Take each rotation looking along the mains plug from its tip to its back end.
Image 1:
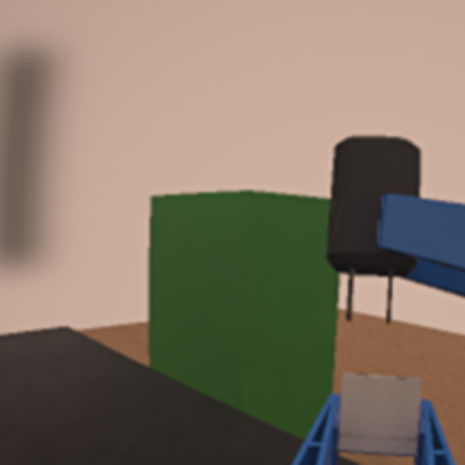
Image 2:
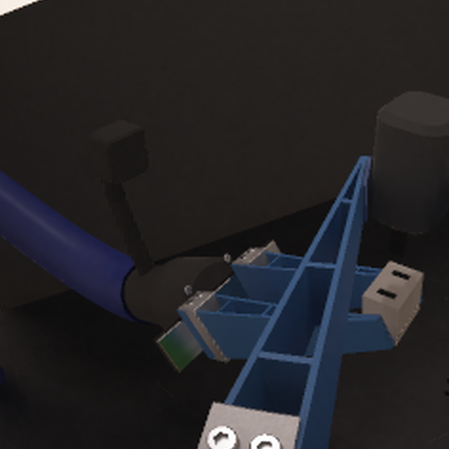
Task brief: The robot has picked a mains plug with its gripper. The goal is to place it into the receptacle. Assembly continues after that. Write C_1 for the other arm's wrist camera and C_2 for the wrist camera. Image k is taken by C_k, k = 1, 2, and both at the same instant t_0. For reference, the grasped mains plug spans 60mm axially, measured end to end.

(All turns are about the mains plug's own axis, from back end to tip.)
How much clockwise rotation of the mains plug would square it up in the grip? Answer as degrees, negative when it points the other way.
23.8
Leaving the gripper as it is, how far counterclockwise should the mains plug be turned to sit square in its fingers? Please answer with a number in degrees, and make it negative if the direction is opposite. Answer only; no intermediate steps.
-23.8
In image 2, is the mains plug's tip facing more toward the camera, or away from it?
Away
